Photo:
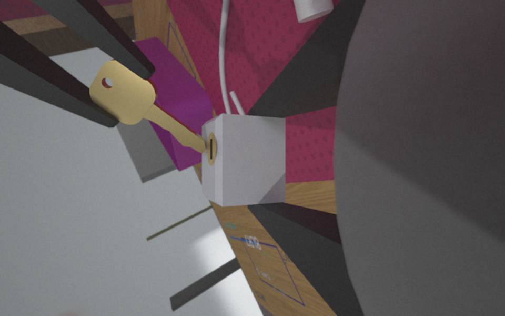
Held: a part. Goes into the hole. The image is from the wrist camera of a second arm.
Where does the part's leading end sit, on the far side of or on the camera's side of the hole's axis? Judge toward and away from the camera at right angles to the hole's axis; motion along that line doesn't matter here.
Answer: Far side

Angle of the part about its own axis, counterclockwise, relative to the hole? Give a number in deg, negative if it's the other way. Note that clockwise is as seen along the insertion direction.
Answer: -37

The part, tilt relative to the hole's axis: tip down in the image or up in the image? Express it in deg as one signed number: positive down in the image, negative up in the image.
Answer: 34

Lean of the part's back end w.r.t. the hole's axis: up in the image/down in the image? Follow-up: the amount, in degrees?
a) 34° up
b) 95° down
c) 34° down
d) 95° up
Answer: a
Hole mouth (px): (211, 149)
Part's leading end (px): (204, 150)
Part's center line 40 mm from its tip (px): (120, 90)
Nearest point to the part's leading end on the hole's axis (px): (208, 149)
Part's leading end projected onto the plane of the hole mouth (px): (207, 150)
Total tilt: 34°
